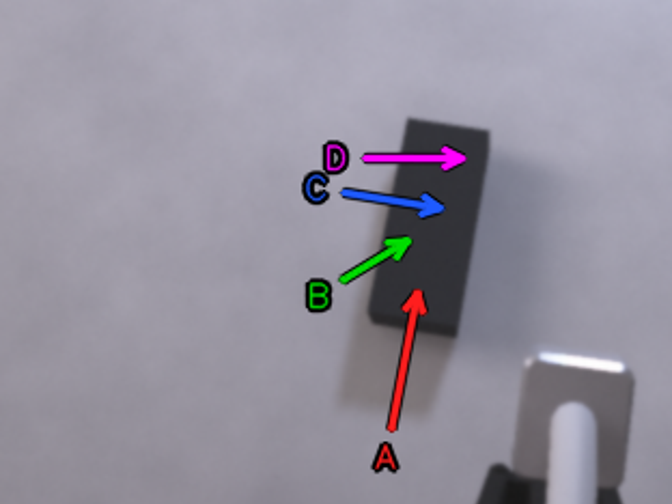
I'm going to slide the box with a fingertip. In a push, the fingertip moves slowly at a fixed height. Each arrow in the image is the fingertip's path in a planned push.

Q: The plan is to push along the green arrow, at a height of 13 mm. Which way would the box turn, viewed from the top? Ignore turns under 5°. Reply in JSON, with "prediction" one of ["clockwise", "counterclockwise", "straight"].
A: {"prediction": "counterclockwise"}
